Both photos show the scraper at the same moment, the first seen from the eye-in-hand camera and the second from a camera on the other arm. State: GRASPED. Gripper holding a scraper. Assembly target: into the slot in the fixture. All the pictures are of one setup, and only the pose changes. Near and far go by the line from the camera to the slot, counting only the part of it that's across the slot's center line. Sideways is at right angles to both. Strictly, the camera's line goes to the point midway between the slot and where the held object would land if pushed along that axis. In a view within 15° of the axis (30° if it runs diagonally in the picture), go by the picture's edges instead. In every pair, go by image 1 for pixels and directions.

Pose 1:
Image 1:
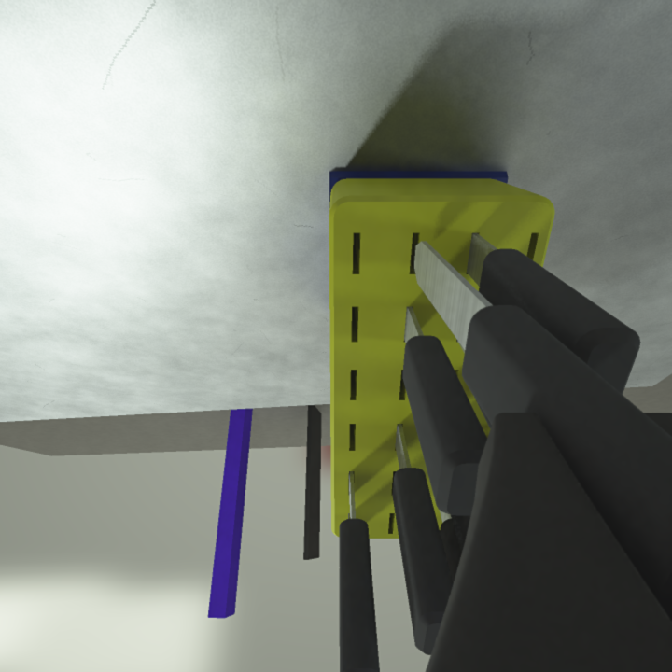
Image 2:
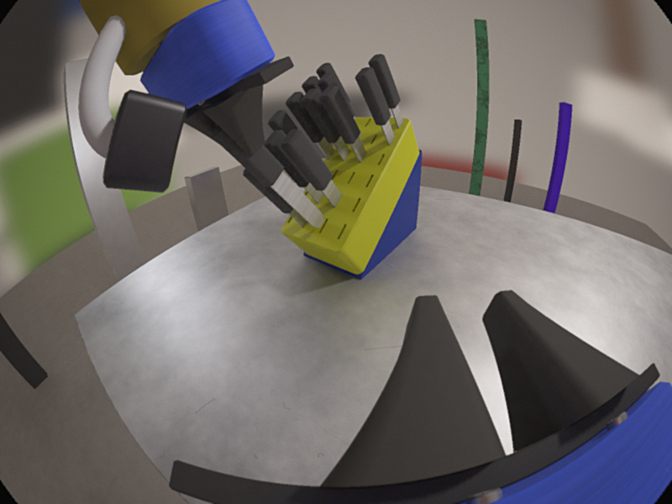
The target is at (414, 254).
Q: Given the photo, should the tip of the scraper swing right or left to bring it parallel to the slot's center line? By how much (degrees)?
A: right, 3 degrees
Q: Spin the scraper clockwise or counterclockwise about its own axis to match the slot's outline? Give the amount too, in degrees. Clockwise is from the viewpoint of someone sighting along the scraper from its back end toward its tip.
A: 0 degrees
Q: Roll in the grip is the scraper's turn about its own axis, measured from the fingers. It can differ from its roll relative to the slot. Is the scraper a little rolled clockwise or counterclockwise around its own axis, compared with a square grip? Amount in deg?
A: 0 degrees
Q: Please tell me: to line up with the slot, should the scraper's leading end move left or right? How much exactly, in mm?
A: 0 mm
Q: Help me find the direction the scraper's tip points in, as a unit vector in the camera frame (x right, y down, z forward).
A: [-0.07, -0.45, 0.89]

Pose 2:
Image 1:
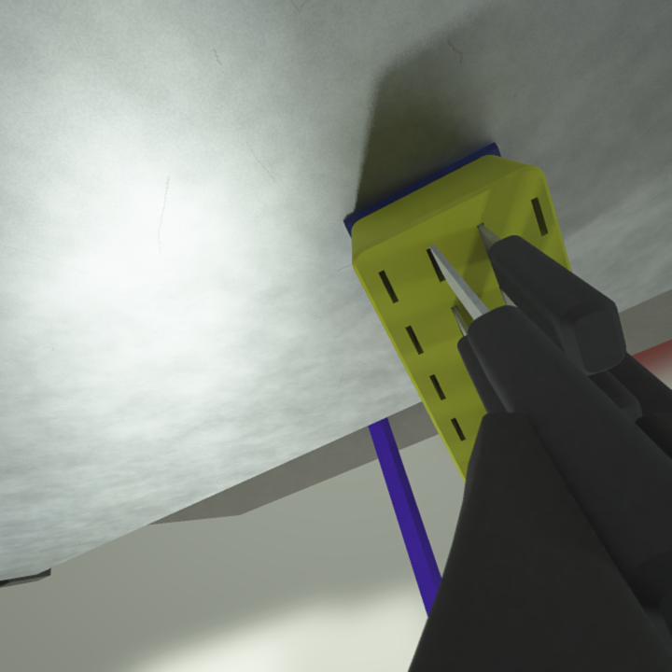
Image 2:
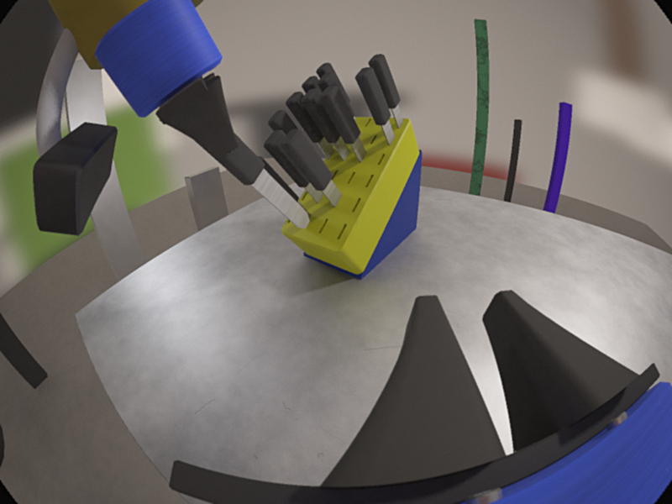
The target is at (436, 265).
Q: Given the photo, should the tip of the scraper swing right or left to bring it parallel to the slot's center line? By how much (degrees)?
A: right, 2 degrees
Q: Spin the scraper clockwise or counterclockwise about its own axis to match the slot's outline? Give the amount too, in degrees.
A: clockwise, 3 degrees
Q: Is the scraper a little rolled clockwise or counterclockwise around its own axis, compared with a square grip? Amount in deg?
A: counterclockwise, 31 degrees
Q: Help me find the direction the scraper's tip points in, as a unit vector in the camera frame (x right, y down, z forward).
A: [0.00, -0.45, 0.90]

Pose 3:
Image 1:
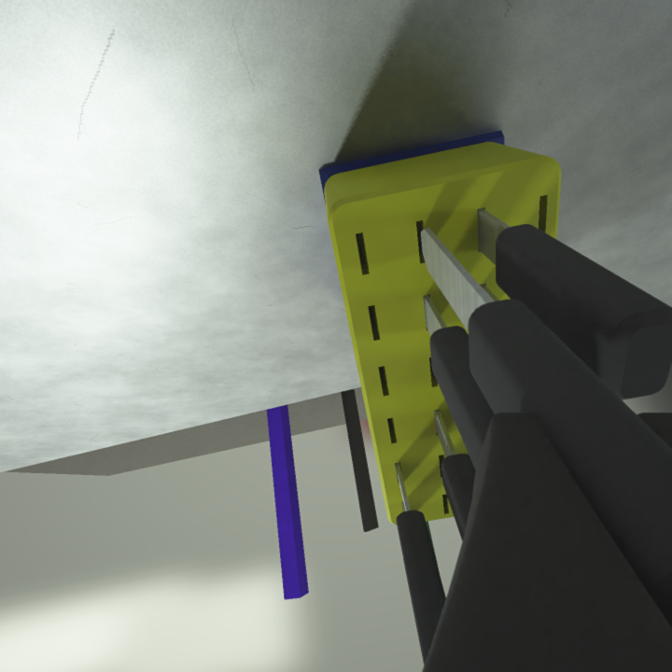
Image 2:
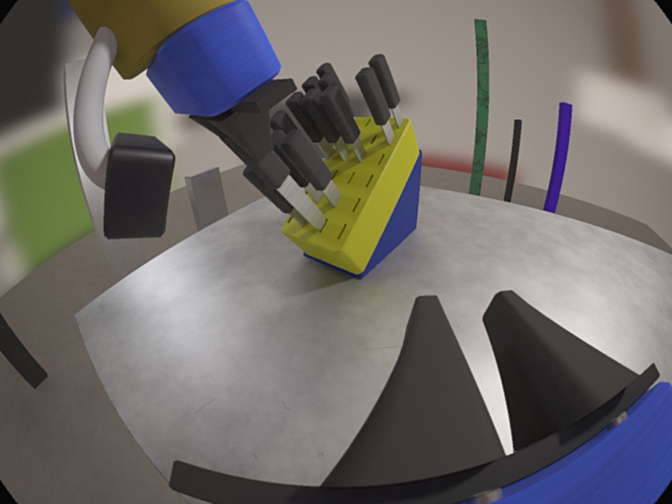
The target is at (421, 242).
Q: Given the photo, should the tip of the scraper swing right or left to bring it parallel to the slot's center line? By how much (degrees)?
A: 0 degrees
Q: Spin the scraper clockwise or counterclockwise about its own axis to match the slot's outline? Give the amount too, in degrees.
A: 0 degrees
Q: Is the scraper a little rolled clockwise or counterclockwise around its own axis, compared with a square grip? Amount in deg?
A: counterclockwise, 11 degrees
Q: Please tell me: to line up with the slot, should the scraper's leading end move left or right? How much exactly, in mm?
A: 0 mm
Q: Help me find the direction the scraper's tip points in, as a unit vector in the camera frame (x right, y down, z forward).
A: [-0.05, -0.50, 0.87]

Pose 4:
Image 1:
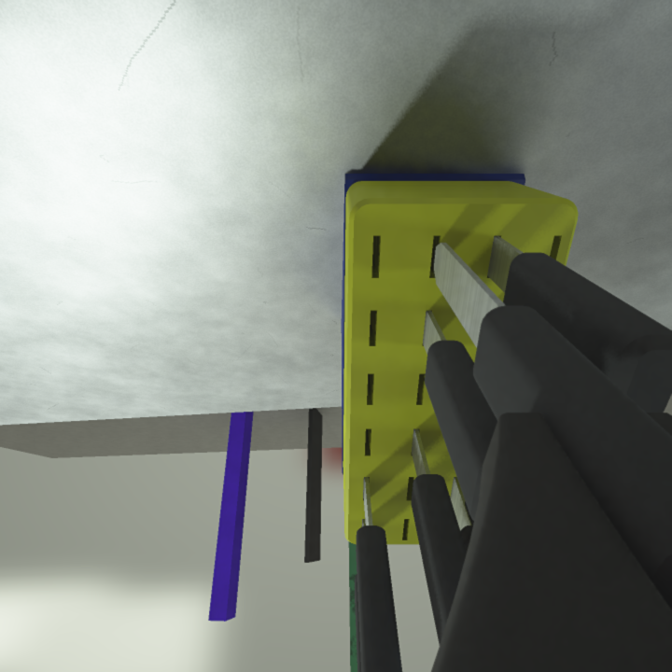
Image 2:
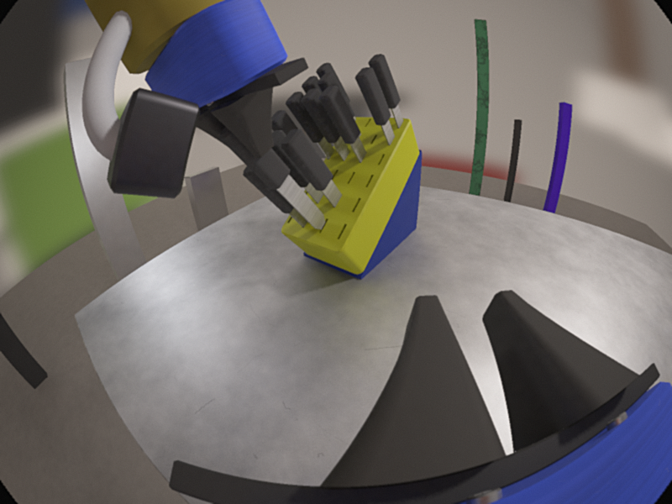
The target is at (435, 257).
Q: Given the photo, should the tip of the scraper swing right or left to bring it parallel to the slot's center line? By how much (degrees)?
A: 0 degrees
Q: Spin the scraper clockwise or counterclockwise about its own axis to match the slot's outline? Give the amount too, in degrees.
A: 0 degrees
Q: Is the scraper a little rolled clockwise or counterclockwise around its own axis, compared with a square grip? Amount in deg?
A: 0 degrees
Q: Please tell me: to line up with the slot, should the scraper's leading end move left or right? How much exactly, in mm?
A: 0 mm
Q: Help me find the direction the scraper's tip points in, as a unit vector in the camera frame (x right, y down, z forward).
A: [0.00, -0.45, 0.90]

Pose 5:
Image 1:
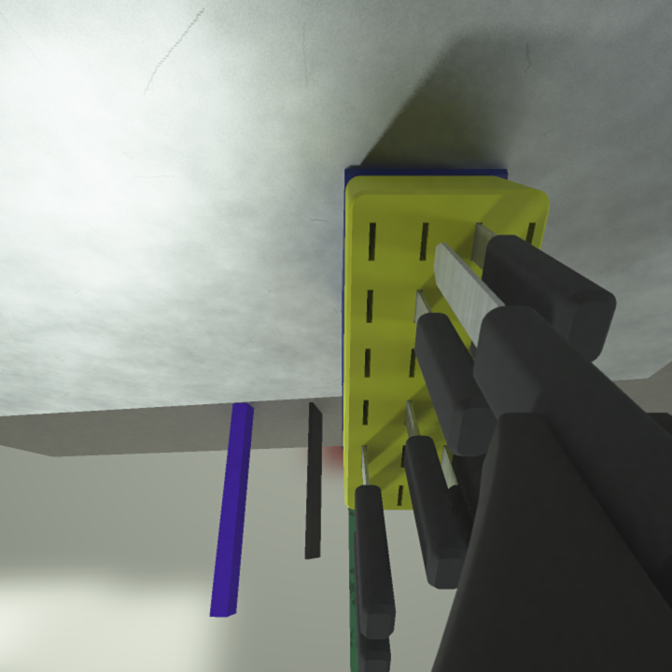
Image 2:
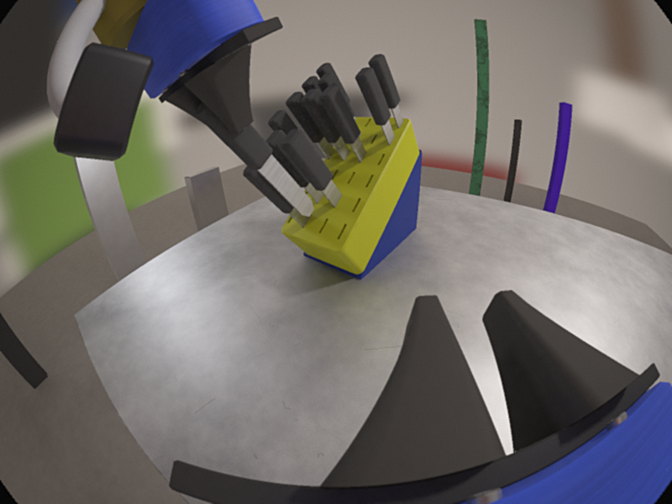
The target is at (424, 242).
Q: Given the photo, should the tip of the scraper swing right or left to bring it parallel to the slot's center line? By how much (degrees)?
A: 0 degrees
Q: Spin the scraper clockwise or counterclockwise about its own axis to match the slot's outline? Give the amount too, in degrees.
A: 0 degrees
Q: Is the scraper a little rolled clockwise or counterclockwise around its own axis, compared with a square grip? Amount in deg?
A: 0 degrees
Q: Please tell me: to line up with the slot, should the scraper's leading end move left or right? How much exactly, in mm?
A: 0 mm
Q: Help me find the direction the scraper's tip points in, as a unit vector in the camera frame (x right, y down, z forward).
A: [0.00, -0.45, 0.90]
